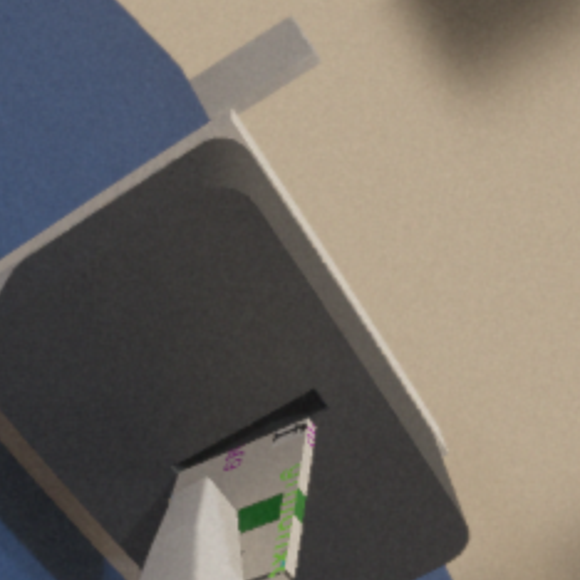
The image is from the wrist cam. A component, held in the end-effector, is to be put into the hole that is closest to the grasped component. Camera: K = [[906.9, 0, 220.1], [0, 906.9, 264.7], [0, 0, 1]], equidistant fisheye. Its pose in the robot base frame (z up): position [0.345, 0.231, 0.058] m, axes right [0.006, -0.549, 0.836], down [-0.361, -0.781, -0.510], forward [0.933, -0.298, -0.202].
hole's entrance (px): (249, 438)
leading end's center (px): (245, 450)
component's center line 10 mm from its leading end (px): (235, 492)
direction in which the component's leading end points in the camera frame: [0.17, -0.45, 0.88]
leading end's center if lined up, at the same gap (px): (249, 447)
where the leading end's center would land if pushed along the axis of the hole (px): (245, 442)
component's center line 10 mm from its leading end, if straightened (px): (246, 487)
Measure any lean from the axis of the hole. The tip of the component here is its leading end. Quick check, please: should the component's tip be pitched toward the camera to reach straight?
No
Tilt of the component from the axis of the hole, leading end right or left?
right
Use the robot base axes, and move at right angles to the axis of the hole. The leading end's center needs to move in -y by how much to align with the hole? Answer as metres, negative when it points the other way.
-0.0002
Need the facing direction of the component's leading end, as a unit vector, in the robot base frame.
[0.98, 0.00, 0.19]
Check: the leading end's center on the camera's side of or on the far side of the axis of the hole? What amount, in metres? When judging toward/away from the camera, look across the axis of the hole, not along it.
far side, 0.0006 m
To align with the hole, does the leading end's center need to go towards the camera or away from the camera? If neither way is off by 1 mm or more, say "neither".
neither
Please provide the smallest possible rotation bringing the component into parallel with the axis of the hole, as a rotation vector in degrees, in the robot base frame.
[0, 11, 0]
